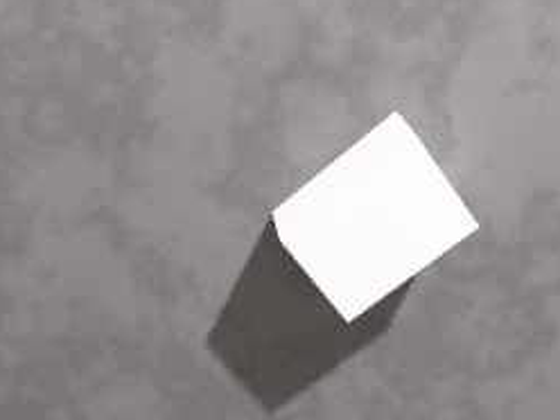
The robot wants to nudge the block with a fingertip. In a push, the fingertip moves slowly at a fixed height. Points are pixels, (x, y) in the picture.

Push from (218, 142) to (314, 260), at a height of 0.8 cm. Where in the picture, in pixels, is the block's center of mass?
(371, 219)

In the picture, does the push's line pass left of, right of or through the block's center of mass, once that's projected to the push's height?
Left of it

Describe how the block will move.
It slides, and turns counterclockwise by about 40° (seen from above).
